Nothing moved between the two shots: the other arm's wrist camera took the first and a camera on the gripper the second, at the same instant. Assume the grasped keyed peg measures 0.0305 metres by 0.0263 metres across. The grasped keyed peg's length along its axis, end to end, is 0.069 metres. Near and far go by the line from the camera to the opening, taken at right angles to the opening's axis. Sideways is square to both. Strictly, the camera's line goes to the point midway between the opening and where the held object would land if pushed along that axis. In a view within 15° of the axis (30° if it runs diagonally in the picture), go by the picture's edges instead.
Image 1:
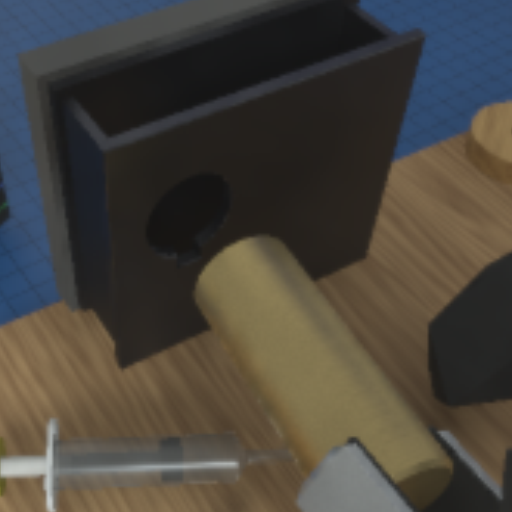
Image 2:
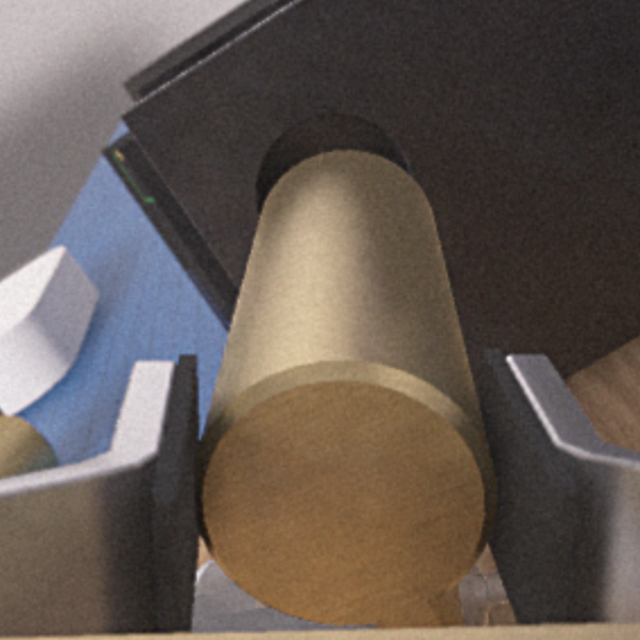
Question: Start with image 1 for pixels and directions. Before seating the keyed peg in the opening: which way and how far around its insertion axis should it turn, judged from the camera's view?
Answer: counterclockwise 4°
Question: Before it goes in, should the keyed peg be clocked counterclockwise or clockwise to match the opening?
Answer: counterclockwise
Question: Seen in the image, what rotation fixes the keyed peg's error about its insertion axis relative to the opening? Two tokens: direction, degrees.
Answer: anticlockwise 4
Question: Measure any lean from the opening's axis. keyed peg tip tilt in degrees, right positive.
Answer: 5
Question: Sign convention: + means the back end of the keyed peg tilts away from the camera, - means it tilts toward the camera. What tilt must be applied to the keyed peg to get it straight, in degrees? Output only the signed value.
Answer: +3
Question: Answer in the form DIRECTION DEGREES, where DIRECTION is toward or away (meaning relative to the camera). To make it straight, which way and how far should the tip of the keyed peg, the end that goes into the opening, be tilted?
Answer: toward 3
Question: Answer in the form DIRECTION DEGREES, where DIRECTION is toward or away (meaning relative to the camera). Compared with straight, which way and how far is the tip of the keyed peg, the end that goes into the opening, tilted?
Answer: away 3
